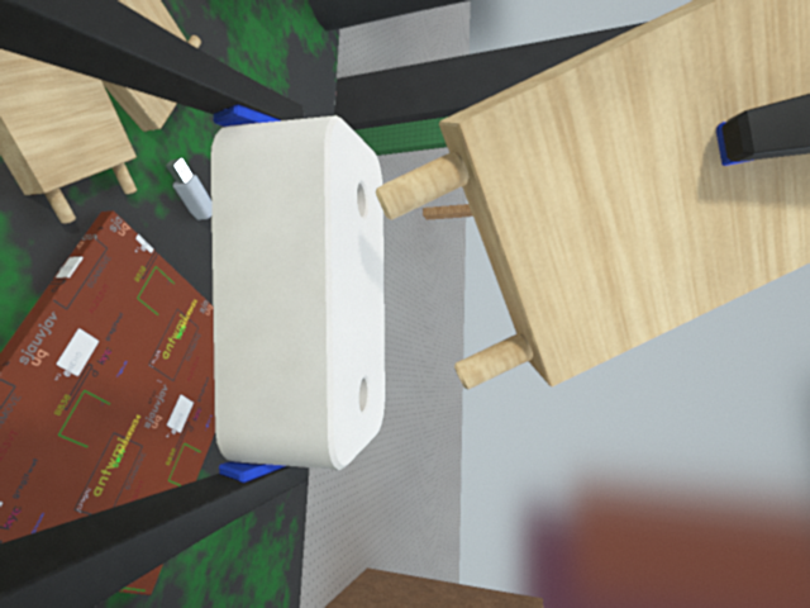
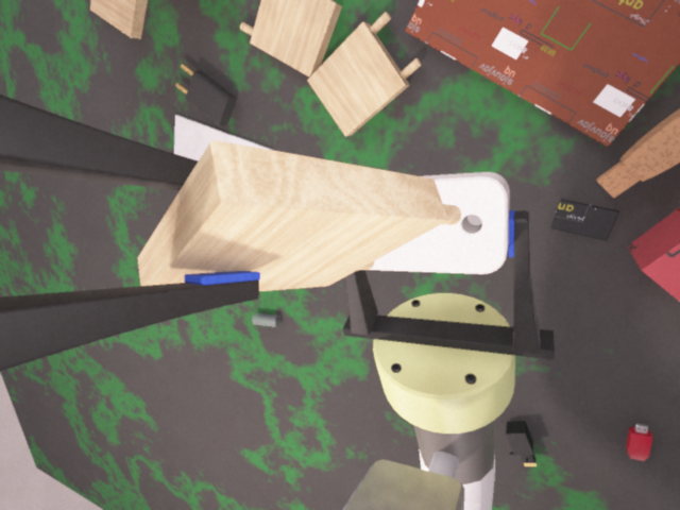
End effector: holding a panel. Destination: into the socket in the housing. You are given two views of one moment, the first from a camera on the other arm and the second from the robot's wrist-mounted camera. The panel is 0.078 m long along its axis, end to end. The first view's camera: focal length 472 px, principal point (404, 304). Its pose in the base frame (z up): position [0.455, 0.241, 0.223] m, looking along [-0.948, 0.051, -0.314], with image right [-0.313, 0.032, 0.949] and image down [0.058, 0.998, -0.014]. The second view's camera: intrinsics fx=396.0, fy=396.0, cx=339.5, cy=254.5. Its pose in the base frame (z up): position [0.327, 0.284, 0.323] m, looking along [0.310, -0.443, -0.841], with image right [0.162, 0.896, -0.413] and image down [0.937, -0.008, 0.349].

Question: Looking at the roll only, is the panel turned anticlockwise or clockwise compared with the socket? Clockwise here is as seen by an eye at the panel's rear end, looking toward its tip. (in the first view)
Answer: anticlockwise

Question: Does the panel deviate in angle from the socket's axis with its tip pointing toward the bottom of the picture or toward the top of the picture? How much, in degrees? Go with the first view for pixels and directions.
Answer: down, 25 degrees

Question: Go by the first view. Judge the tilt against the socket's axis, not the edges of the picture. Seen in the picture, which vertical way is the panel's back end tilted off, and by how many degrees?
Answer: Up, 25°

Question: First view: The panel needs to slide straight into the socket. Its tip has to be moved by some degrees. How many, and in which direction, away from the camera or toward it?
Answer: 13 degrees, away from the camera.

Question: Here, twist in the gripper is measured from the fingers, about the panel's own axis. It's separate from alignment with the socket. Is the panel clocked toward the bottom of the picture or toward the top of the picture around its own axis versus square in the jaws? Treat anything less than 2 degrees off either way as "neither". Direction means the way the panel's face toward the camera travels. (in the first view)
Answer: down

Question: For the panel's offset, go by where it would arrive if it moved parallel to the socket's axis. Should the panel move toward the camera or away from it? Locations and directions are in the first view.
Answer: away
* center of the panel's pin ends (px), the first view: (423, 299)
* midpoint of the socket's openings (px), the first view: (363, 297)
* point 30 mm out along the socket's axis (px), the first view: (515, 296)
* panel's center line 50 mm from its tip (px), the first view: (658, 186)
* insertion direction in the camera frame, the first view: [-0.98, 0.00, 0.22]
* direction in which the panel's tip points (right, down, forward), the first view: [-0.90, 0.43, 0.00]
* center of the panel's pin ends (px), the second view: (407, 240)
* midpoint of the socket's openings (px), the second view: (415, 225)
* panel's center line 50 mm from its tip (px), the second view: (280, 238)
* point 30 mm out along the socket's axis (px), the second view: (391, 244)
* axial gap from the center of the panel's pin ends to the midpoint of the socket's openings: 13 mm
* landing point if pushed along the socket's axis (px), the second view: (416, 232)
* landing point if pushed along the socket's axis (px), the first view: (359, 299)
